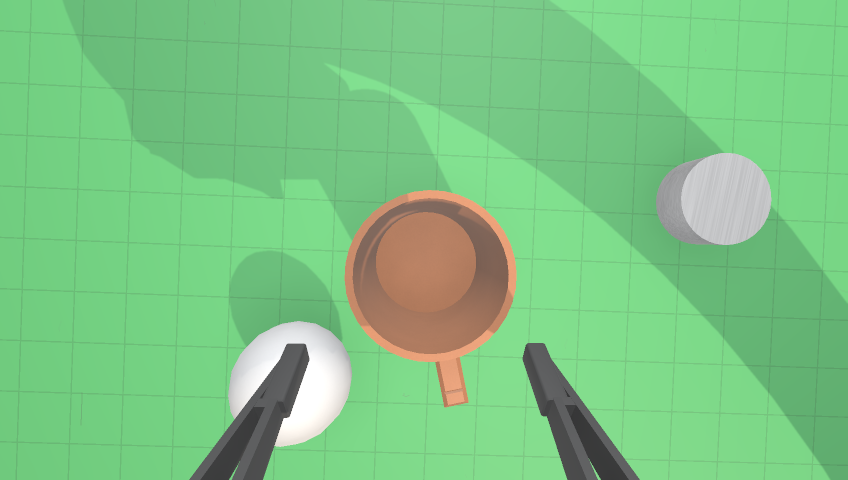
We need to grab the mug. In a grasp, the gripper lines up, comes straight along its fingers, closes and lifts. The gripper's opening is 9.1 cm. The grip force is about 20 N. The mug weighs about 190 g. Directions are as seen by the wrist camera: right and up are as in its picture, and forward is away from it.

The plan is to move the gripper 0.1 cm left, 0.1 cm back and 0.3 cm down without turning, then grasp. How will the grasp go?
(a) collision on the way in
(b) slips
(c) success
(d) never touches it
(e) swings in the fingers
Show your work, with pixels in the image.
Open fingertips: (304, 358) and (520, 357)
Their height above the table: 8.8 cm
Way in: clear.
Between the pads: nothing. They close 0.4 cm short of it.
Answer: d

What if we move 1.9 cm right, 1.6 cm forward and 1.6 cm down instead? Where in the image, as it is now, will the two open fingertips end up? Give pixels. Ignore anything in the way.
(361, 373) and (554, 372)

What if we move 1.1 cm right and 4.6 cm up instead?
(333, 240) and (548, 241)

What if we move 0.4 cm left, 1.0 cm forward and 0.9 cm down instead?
(308, 363) and (509, 362)

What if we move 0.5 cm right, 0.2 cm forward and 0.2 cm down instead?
(321, 353) and (533, 353)
